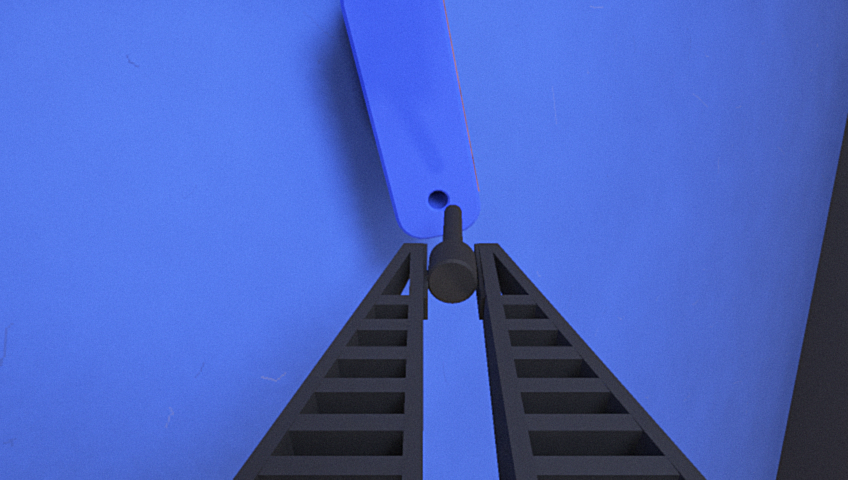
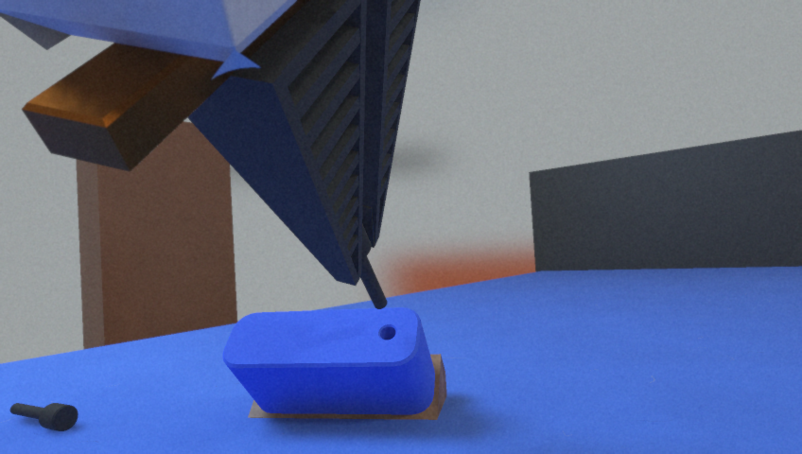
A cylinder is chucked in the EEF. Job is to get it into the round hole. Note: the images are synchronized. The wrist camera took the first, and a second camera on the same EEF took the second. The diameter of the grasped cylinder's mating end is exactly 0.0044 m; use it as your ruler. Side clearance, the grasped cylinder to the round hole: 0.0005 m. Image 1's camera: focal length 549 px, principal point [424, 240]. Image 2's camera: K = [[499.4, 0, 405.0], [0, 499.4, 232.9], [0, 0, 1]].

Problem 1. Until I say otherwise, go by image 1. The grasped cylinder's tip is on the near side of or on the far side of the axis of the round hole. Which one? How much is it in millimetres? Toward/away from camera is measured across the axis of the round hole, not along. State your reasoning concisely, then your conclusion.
Image 1: tip at [453, 212], round hole at [438, 200]
Image 2: tip at [380, 303], round hole at [387, 332]
Let g be the gap along the axis, d the offset away from image 1's camera, and s the offset to the right in image 1
s ≈ 3.3 mm
In image 1 it looks 3.3 mm out along the axis: 0.36 g + 0.93 d - 0.03 s = 3.3
In image 2 it looks 9.2 mm out along the axis: 0.61 g - 0.37 d + 0.7 s = 9.2
Solving: g = 10.9 mm, d = -0.6 mm
So: 0.6 mm to the near side
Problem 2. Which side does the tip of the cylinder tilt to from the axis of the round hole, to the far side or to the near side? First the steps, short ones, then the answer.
If it were straight, the cylinder would be seen about 22° from end-on
It's seen about 21° from end-on
Its rear end leans 22 - 21 = 1° to the near side, so its tip points to the far side
So: Far side
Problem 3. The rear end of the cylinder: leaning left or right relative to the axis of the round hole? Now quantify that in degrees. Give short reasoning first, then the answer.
Tip at [453, 212]
30 mm back along its center line: [452, 268]
If it were straight, that would be at [463, 271]
The difference has a component of 10.3 px left
At about 5.24 px/mm, that's 10.3 / 5.24 = 2.0 mm
Its rear end leans asin(2.0 / 30) = 4° that way, so its tip points right
So: 4 degrees left
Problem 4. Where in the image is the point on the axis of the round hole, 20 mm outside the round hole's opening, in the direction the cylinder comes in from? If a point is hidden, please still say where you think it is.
[441, 232]
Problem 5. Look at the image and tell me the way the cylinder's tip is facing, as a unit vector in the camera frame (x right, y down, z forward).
[0.05, -0.40, 0.92]
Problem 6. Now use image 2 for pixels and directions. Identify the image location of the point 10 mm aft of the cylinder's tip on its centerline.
[371, 284]
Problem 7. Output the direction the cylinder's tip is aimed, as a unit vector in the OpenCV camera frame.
[0.23, 0.67, 0.71]
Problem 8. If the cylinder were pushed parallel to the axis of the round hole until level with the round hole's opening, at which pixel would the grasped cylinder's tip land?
[387, 323]
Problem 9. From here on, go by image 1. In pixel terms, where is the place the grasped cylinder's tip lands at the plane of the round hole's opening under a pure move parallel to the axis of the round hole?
[450, 196]
